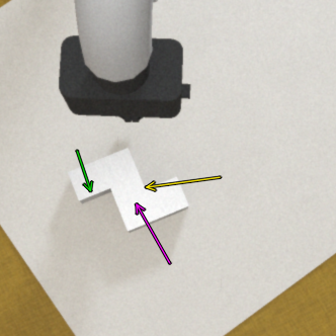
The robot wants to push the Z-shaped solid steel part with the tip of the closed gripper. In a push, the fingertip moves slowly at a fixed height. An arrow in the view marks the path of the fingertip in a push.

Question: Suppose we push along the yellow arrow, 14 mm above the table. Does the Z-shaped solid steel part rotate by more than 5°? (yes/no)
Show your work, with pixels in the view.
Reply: The push goes from [220, 177] to [146, 187].
In the view, it goes mostly left.
The center of mass is at [128, 190].
The push's line passes through the center of mass.
Pushing left, through the center of mass, slides it with almost no turn.
Answer: no
